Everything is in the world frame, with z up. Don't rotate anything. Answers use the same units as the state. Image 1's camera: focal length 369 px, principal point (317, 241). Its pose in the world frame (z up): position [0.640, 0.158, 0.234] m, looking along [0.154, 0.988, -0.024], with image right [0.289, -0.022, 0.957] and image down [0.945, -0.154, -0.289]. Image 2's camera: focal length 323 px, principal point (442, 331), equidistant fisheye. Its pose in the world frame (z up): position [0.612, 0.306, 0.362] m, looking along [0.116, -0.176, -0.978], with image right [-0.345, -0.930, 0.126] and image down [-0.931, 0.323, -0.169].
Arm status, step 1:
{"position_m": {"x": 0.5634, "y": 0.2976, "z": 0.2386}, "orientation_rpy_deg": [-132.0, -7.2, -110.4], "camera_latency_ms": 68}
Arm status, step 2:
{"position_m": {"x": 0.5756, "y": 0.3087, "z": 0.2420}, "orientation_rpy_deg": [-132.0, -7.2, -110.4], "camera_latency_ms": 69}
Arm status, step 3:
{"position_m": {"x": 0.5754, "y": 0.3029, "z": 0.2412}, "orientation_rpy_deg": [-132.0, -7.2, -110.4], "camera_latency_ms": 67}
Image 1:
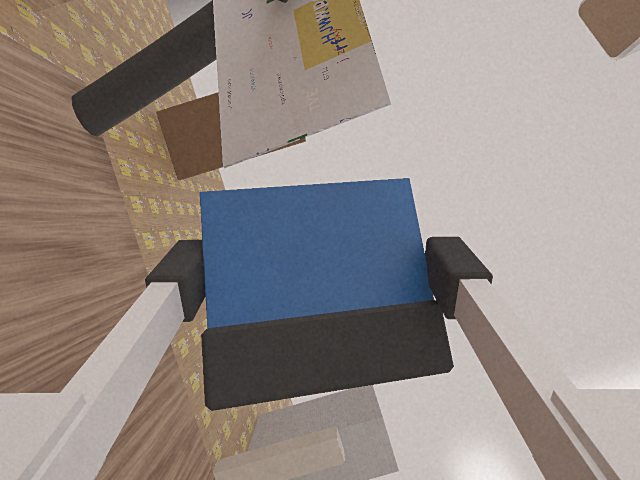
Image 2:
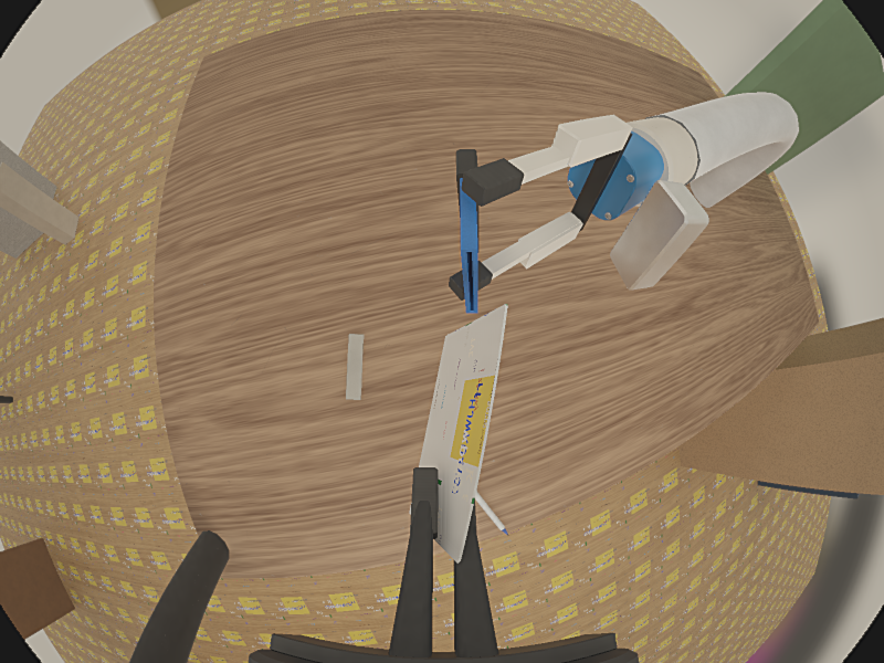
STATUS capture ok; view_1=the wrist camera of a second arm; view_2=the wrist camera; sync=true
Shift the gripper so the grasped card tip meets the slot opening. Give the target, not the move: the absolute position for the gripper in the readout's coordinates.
{"x": 0.5900, "y": 0.2967, "z": 0.2388}
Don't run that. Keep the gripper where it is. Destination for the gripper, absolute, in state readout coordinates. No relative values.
{"x": 0.5754, "y": 0.3029, "z": 0.2412}
